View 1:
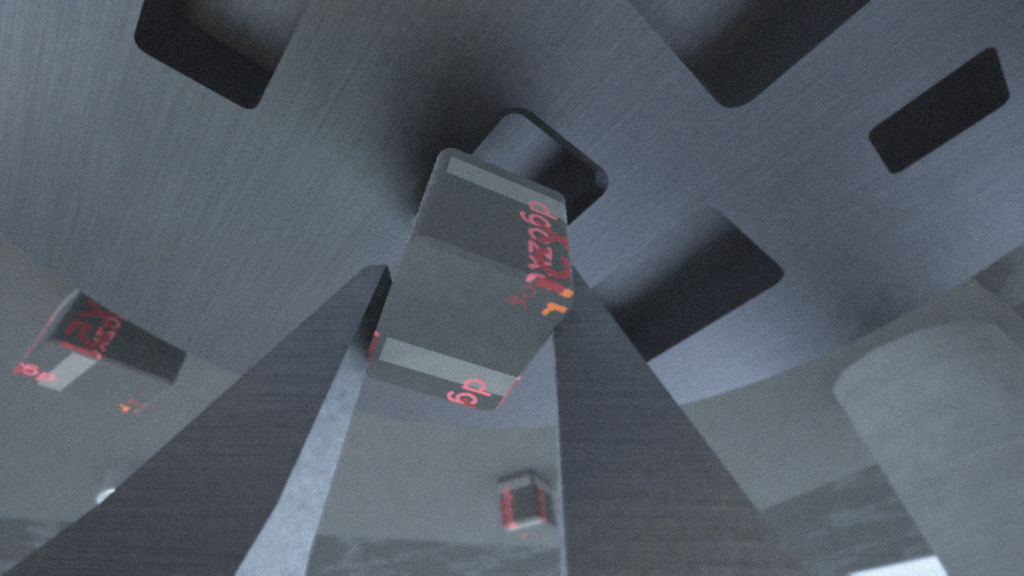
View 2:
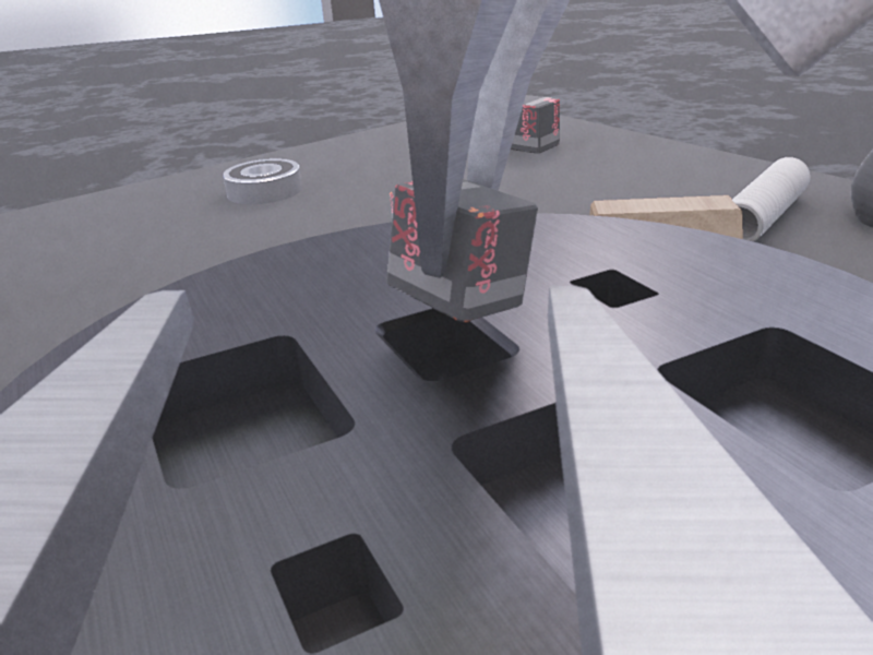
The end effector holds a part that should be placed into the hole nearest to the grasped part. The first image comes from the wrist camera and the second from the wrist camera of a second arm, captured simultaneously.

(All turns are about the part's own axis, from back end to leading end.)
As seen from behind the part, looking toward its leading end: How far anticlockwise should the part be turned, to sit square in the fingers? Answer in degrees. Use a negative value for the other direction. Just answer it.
26.3
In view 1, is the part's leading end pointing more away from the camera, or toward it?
Away
